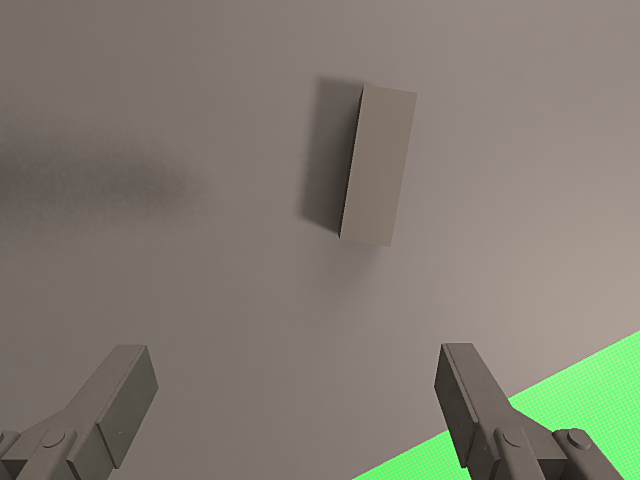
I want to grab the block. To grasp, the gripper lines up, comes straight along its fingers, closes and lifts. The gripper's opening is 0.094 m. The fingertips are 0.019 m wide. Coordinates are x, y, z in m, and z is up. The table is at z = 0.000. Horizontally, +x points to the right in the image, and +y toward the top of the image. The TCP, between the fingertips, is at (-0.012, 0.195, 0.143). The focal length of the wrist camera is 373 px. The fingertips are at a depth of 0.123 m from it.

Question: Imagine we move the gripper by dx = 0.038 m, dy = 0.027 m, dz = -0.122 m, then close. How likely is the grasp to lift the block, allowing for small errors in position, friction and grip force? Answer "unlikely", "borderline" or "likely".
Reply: likely

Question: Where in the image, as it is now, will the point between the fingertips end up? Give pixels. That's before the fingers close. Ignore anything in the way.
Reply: (367, 241)
